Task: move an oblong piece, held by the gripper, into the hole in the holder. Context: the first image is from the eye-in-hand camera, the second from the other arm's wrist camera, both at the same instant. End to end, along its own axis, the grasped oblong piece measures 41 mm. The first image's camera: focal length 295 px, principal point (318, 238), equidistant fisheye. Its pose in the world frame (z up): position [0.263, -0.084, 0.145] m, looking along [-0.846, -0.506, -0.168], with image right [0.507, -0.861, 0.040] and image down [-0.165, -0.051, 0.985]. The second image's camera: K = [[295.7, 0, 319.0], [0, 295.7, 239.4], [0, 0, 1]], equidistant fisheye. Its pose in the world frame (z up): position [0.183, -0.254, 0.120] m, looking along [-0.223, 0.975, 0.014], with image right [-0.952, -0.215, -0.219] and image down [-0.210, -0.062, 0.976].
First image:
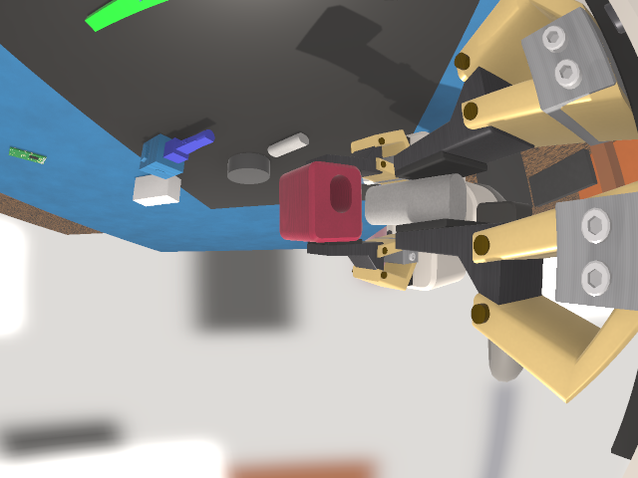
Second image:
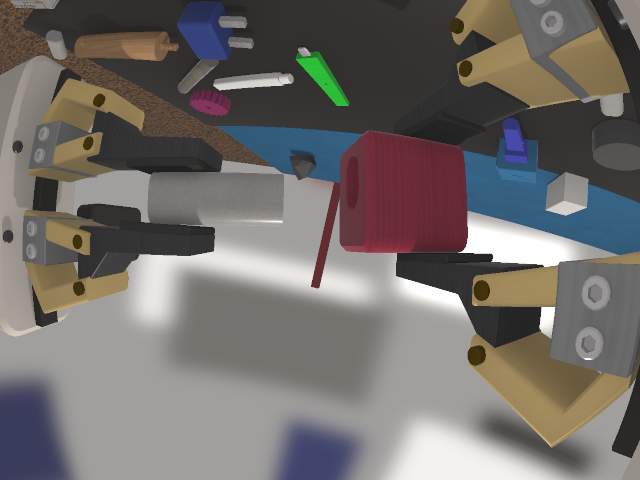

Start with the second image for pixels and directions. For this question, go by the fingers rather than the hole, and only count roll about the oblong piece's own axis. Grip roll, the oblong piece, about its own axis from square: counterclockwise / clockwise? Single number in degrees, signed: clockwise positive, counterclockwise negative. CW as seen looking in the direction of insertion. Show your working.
Across its leading end, its midline runs from (281, 226) to (283, 174)
Square in the fingers, that would run from (281, 226) to (282, 174)
So it's rolled about 2° clockwise
Final answer: 2
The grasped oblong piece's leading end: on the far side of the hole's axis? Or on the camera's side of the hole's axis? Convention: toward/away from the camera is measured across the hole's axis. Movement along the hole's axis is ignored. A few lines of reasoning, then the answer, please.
The second image: leading end at (282, 200), hole at (352, 182)
The first image: leading end at (374, 205), hole at (341, 193)
Let g be the gap along the axis, d the offset away from the second image's camera, and s the offset downward in the second image
s ≈ 6.8 mm
In the second image it looks 20.9 mm out along the axis: 0.95 g + 0.31 d - 0.01 s = 20.9
In the first image it looks 12.8 mm out along the axis: 0.58 g - 0.76 d - 0.31 s = 12.8
Solving: g = 22.8 mm, d = -2.2 mm
Final answer: camera's side
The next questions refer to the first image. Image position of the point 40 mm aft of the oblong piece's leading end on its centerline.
(456, 198)
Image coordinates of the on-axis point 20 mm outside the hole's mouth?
(368, 189)
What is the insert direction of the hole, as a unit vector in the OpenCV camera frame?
[-0.51, -0.03, 0.86]
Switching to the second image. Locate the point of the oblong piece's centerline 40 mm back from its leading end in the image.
(155, 198)
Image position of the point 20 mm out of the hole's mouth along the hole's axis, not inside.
(291, 178)
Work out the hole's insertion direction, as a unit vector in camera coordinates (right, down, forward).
[0.98, 0.02, 0.22]
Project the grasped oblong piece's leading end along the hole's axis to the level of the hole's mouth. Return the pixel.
(353, 203)
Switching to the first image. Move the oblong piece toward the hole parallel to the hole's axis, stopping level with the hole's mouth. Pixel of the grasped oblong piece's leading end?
(342, 208)
